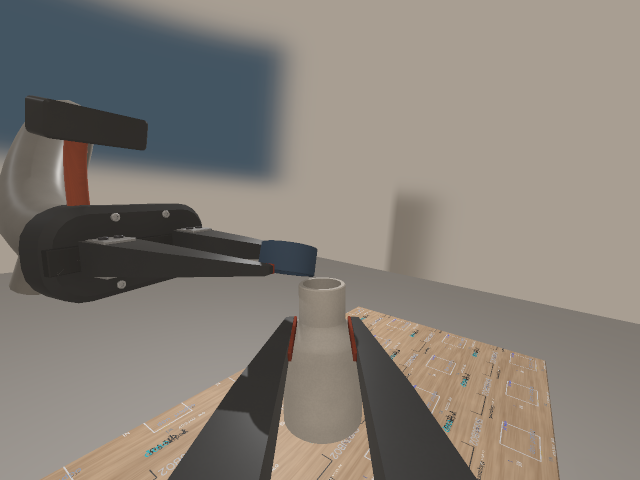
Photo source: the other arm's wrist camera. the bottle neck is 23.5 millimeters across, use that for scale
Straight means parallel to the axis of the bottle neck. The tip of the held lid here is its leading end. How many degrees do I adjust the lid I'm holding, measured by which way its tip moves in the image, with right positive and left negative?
8°

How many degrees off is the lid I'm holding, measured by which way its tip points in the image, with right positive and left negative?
-8°

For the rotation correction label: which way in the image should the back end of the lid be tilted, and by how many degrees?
Left, 8°

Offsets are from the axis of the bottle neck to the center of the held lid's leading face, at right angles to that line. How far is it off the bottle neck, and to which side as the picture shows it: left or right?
17.9 mm to the left

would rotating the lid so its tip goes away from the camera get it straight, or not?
yes
